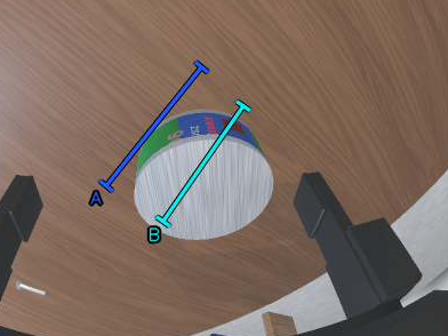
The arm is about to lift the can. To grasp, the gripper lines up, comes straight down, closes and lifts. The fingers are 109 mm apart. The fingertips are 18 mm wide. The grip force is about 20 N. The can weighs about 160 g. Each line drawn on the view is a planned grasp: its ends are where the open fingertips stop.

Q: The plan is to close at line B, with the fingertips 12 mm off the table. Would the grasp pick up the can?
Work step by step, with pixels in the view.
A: Open fingertips: [163, 221] and [243, 105]
Way in: clear.
The fingers overlap it by 23 mm from their tips.
Width at the pads: 84 mm
Once gripped, the pads press on it head-on.
Weight: about 160 g
Center of mass: [202, 179], 3 mm horizontally from the middle of where it's gripped
The pads can hold that.
Answer: Yes.
